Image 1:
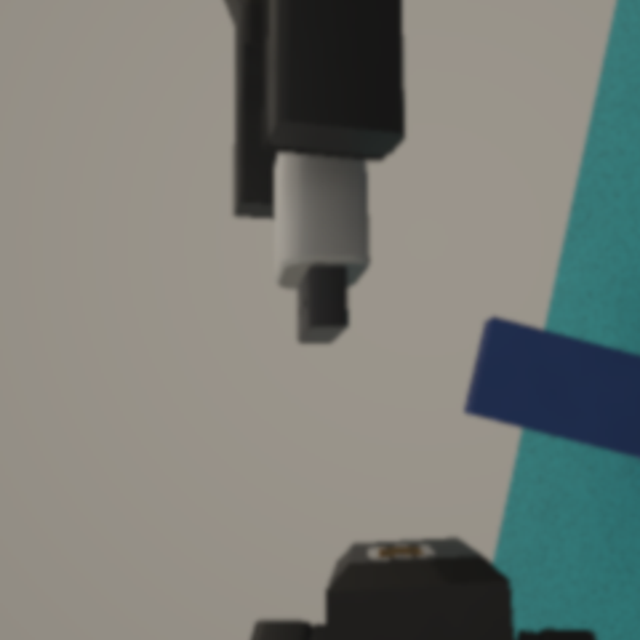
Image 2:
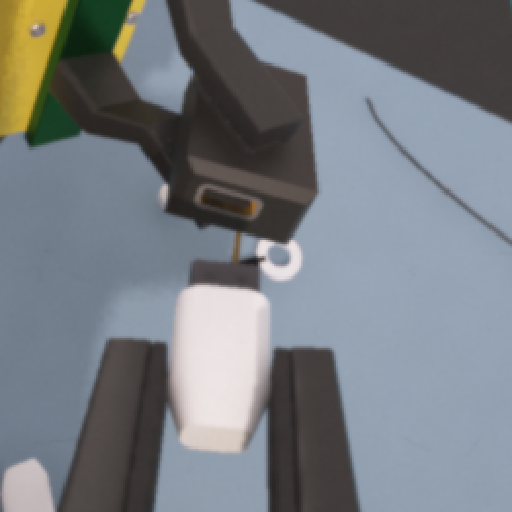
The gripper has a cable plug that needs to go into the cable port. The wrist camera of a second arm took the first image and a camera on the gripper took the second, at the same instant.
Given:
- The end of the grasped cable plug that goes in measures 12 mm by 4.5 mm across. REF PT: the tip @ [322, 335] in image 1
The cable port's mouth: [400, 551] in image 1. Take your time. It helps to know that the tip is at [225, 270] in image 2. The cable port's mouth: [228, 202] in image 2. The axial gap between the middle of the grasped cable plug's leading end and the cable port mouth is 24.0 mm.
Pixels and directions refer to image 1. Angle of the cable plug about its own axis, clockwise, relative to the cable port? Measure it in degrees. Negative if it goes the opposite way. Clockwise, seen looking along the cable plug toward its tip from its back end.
-12
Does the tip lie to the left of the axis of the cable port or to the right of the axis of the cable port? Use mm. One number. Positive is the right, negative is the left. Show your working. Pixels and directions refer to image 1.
Tip at [322, 335], cable port at [400, 551]
Gap along the axis ≈ 24.0 mm
Pushed straight in, it lands at [325, 557]
Its miss has a component of 75.1 px to the left
Scale that way ≈ 9.21 px/mm
Offset = 75.1 / 9.21 = 8.2 mm
Answer: -8.2
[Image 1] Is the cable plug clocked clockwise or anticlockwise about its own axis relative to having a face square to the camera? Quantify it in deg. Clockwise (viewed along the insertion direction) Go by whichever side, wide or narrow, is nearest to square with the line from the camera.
9 degrees anticlockwise
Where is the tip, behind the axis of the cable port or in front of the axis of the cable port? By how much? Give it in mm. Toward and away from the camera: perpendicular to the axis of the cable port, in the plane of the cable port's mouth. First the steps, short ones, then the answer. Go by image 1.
Image 1: tip at [322, 335], cable port at [400, 551]
Image 2: tip at [225, 270], cable port at [228, 202]
Let g be the gap along the axis, d the offset away from image 1's camera, and s the offset to the right in image 1
s ≈ -8.2 mm
In image 1 it looks 23.7 mm out along the axis: 1.0 g + 0.08 d = 23.7
In image 2 it looks 0.2 mm across the axis (right is positive): 0.96 d - 0.28 s = 0.2
Solving: g = 23.9 mm, d = -2.2 mm
Answer: 2.2 mm in front
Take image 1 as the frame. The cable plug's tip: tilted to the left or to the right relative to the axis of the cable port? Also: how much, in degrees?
0 degrees
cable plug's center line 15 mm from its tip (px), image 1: [320, 212]
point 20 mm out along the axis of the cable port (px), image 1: [393, 370]
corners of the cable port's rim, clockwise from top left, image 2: [204, 187], [259, 202], [251, 217], [197, 202]
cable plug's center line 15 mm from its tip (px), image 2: [220, 351]
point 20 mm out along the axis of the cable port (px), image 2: [223, 281]
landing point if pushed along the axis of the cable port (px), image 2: [231, 173]
